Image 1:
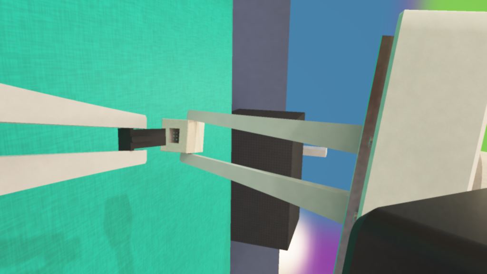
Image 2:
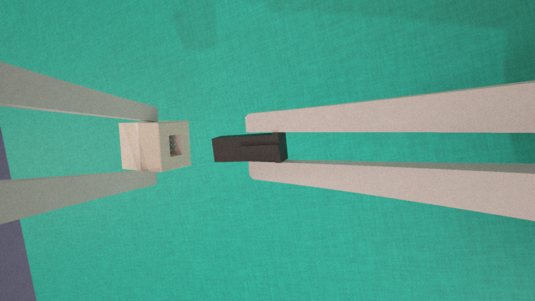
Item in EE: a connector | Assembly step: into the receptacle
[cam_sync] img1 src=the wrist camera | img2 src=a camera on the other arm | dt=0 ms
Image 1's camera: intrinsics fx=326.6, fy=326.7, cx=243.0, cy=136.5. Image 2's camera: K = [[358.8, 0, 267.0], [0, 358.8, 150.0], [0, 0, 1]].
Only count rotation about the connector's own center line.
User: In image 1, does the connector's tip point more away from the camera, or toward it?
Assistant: away
